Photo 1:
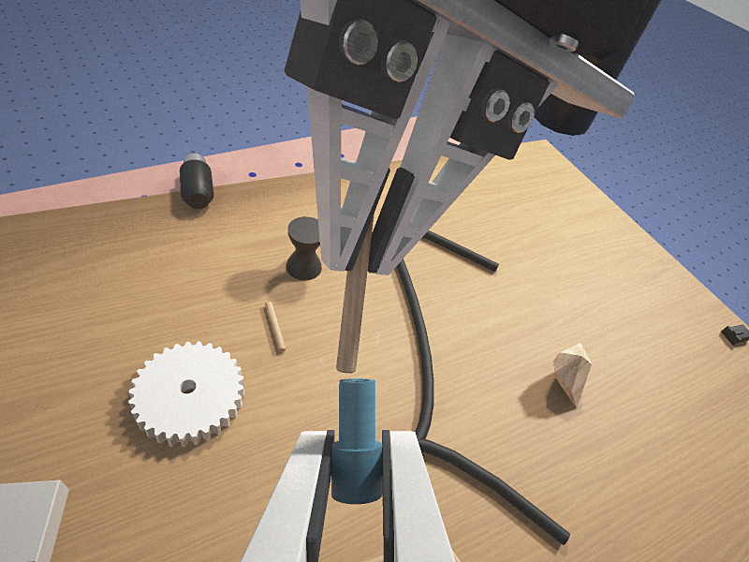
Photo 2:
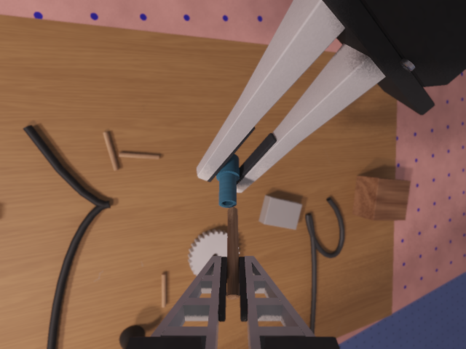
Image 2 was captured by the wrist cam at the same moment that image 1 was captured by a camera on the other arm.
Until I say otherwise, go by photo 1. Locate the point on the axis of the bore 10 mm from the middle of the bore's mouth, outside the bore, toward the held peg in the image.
[357, 334]

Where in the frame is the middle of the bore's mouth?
[357, 380]

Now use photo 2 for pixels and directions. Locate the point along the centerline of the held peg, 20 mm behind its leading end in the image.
[232, 253]

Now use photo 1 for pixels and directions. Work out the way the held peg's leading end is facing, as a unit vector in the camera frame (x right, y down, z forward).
[-0.12, 0.99, 0.06]

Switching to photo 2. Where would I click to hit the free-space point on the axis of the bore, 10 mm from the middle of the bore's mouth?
[227, 226]

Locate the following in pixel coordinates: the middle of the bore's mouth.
[227, 204]

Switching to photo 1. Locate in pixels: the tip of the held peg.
[345, 370]

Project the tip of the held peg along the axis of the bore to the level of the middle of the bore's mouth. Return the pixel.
[345, 380]

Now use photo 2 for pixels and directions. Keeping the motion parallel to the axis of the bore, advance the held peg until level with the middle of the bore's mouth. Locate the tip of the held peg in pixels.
[232, 205]

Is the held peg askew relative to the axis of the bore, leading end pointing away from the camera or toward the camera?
Away

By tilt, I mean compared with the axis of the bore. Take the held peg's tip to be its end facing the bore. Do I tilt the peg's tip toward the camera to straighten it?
Yes.

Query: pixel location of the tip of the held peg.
[232, 209]

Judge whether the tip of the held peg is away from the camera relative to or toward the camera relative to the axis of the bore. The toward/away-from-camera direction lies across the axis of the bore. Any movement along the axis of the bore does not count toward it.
Away

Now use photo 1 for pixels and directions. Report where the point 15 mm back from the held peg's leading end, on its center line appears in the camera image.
[353, 302]
